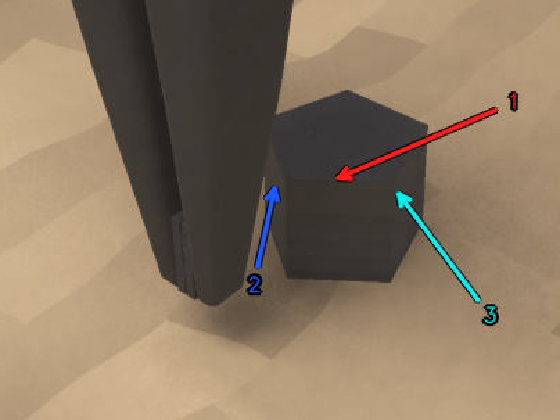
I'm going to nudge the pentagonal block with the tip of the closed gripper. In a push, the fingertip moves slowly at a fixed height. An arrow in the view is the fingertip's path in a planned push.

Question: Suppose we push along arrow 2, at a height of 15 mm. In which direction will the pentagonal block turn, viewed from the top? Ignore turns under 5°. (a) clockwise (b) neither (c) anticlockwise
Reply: a
